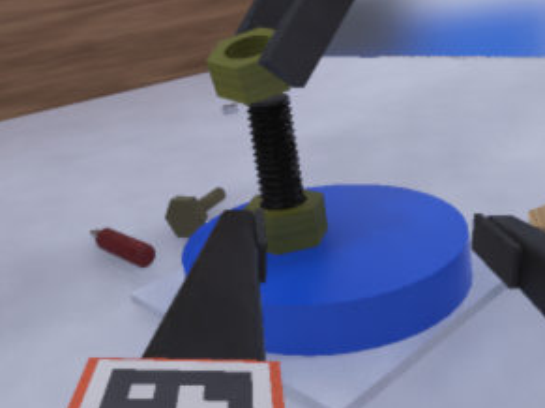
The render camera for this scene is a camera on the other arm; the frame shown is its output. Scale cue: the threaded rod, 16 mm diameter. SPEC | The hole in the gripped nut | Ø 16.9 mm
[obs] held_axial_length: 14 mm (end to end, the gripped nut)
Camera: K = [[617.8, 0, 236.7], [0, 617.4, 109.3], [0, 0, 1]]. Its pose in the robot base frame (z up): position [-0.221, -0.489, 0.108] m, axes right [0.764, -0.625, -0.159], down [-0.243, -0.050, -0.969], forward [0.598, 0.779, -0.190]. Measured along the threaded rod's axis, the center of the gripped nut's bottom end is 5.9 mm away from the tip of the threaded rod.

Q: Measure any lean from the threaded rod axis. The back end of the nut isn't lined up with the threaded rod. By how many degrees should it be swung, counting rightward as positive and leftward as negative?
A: +6°

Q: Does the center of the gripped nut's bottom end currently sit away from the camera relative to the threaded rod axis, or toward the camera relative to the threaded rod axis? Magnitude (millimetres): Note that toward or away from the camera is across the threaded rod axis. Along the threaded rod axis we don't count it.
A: Unclear from this view: probably between 3.0 mm toward and 12.0 mm away. A closer look or another angle would help.

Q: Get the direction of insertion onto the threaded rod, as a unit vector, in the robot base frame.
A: [0.00, 0.00, -1.00]

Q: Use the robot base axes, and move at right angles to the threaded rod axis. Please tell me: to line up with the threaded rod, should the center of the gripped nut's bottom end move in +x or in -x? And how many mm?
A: +x, 2.2 mm

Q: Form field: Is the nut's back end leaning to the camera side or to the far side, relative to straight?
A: The back end leans 18° to the camera side.

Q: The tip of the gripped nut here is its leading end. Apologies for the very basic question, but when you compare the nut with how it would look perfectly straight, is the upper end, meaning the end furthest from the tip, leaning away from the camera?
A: No

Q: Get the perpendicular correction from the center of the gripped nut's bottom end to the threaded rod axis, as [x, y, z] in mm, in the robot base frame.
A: [2.2, -0.6, 0.0]

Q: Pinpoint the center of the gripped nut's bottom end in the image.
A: [258, 82]

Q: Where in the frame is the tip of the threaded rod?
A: [267, 98]

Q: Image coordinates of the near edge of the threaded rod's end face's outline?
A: [267, 102]

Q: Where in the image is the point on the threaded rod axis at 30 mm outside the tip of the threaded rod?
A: [253, 10]

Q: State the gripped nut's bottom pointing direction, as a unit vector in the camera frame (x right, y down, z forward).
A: [0.26, 0.84, 0.47]

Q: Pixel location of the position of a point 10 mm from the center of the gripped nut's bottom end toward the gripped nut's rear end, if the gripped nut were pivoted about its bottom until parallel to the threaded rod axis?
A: [254, 53]

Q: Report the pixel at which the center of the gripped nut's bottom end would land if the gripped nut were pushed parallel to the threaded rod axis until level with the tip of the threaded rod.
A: [261, 99]

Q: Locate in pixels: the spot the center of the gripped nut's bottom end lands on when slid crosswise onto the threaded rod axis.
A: [264, 81]
